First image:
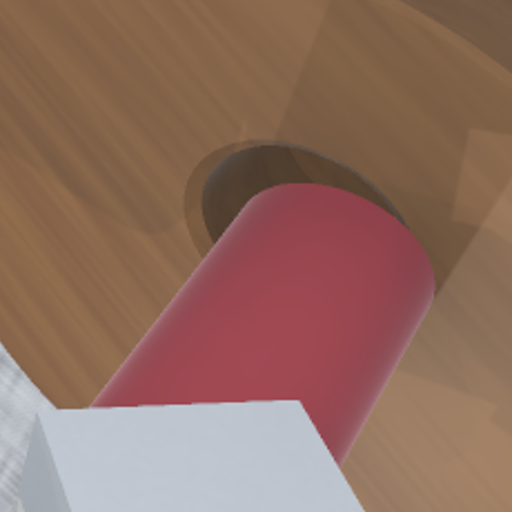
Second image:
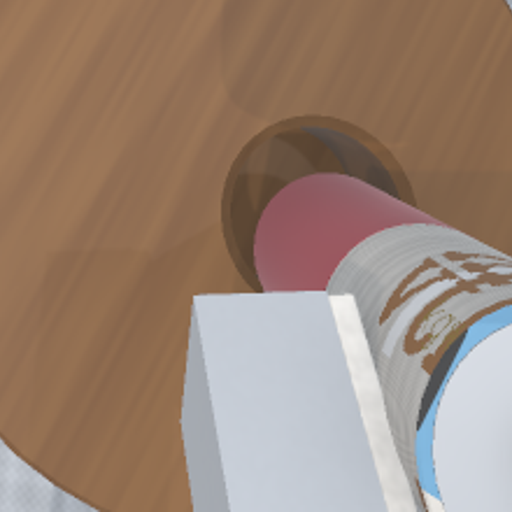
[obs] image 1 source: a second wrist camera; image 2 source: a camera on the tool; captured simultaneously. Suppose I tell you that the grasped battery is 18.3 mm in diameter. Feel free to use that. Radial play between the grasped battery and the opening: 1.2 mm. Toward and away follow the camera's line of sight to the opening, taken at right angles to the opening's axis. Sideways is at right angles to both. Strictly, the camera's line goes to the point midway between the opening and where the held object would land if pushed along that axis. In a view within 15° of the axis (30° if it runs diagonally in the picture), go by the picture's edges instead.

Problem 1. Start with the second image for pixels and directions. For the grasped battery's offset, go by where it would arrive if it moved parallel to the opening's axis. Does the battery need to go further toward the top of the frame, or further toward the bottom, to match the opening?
Further toward the top
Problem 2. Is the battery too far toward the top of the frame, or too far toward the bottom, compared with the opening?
Too far toward the bottom
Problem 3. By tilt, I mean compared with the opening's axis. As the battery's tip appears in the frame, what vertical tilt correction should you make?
Tip tilted down
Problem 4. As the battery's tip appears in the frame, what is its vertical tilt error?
Tip tilted up
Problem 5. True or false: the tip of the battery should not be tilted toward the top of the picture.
True
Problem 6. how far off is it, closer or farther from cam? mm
farther, 2 mm
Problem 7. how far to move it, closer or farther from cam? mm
closer, 2 mm
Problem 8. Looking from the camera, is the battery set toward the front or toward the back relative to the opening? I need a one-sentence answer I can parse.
It is set toward the back.
